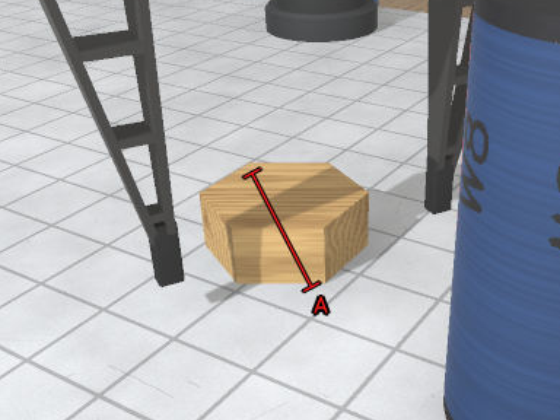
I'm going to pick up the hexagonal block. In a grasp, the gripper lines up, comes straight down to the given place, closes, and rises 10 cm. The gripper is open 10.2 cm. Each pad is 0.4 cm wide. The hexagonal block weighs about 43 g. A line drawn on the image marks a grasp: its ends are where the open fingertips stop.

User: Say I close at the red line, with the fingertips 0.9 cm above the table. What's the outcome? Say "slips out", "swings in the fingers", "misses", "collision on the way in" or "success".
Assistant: success
